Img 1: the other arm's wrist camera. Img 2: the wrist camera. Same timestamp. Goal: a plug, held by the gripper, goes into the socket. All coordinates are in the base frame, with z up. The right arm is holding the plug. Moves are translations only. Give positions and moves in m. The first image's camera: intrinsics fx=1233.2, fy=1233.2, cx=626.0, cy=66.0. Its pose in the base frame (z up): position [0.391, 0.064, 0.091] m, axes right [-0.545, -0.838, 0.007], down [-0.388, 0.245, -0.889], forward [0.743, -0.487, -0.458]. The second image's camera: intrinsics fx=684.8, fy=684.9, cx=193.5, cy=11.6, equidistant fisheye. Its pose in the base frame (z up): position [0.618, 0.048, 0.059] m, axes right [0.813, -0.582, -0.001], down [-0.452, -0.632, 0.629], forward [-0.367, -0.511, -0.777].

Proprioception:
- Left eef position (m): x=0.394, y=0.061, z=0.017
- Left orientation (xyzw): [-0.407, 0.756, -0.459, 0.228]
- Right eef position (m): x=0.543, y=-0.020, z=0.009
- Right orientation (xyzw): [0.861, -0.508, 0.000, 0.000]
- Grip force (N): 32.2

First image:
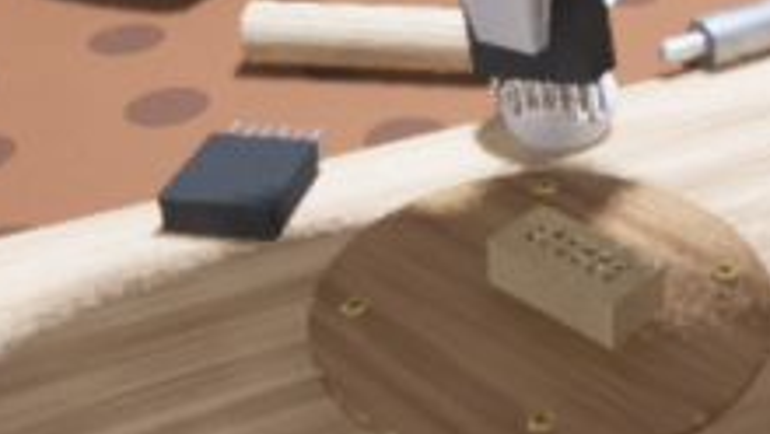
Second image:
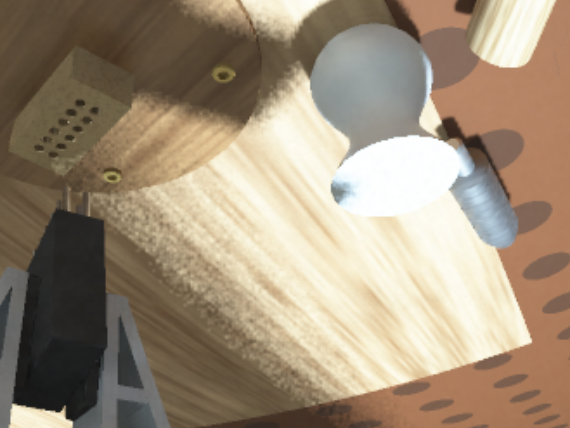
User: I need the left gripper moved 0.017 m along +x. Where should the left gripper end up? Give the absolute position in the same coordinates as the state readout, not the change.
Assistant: x=0.411, y=0.061, z=0.017
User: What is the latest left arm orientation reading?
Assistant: [-0.407, 0.756, -0.459, 0.228]
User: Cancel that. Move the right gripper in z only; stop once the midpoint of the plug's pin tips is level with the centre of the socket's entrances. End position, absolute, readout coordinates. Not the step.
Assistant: x=0.543, y=-0.020, z=-0.016
